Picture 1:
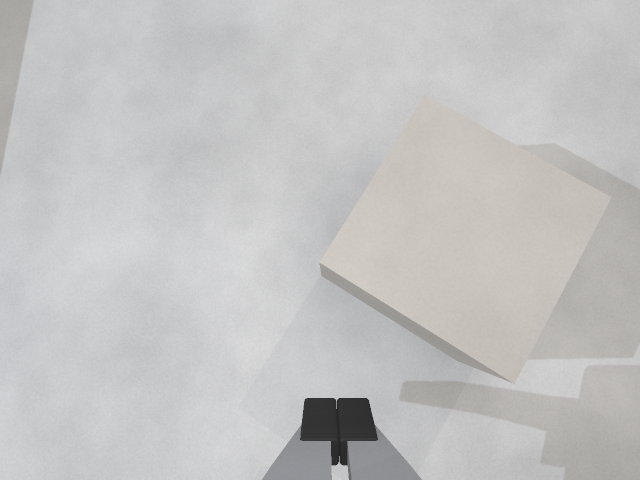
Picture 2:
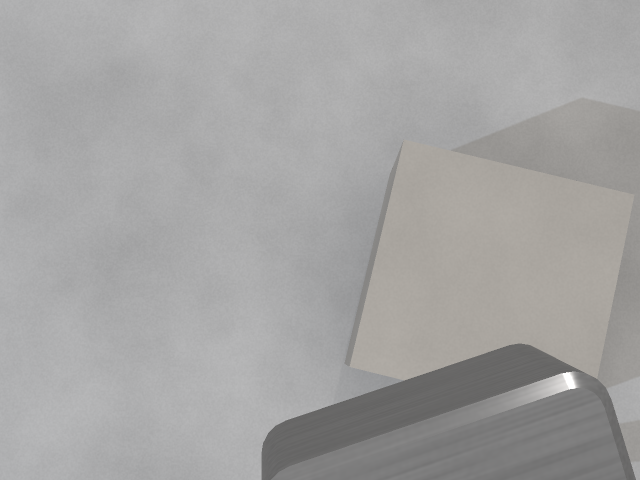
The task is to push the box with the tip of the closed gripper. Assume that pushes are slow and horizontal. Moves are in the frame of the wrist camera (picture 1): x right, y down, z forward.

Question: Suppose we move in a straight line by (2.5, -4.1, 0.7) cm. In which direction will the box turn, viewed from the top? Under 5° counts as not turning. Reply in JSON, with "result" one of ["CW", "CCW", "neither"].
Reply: {"result": "neither"}
